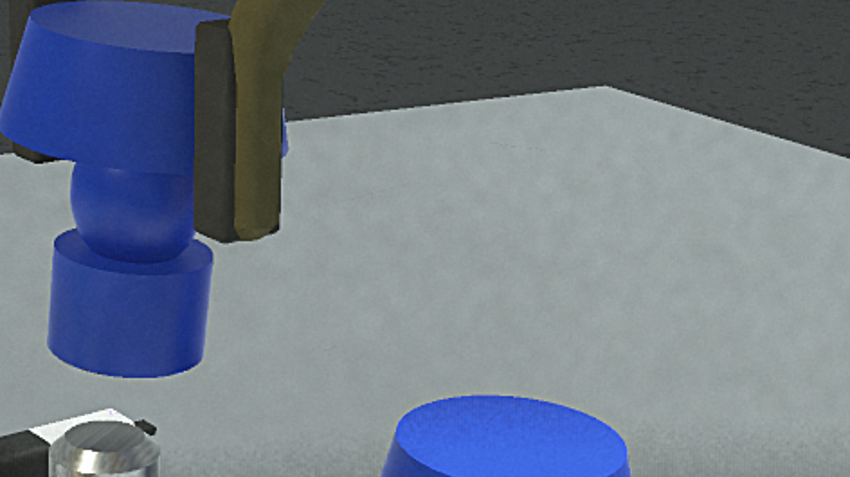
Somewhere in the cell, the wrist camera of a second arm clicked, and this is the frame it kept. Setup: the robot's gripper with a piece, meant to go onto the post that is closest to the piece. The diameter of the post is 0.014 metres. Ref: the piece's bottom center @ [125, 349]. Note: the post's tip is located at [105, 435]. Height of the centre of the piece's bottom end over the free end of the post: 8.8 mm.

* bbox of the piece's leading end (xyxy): [47, 321, 203, 379]
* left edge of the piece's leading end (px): [46, 343]
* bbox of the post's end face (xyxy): [65, 420, 145, 452]
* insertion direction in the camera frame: [-0.04, 0.94, 0.34]
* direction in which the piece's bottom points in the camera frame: [-0.10, 0.93, 0.34]
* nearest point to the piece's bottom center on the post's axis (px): [105, 370]
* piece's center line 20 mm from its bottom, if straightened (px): [127, 198]
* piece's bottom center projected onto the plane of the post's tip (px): [124, 412]
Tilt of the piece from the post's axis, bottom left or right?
left
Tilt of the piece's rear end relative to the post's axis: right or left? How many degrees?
3.8° right
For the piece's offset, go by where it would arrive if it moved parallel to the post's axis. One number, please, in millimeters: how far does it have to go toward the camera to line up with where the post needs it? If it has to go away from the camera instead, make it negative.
+7 mm
